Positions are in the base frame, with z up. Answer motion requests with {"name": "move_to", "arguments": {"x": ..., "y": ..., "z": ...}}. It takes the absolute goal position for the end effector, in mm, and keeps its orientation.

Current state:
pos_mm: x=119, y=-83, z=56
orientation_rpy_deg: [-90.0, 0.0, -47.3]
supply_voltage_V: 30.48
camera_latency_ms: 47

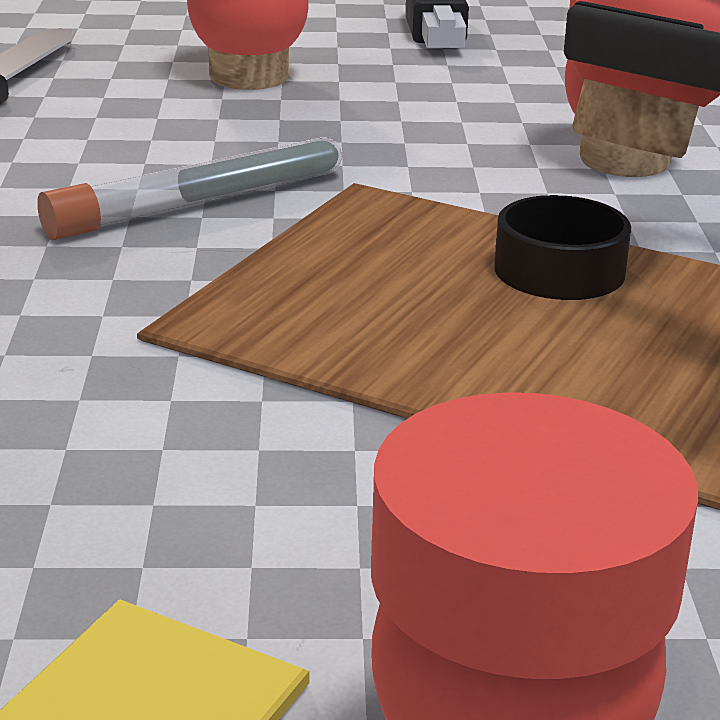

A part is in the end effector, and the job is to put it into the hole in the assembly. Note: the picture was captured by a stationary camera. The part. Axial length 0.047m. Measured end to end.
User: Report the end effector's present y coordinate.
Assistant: -83 mm
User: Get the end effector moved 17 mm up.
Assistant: {"name": "move_to", "arguments": {"x": 119, "y": -83, "z": 73}}
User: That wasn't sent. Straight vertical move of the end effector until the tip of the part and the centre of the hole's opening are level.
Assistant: {"name": "move_to", "arguments": {"x": 119, "y": -83, "z": 38}}
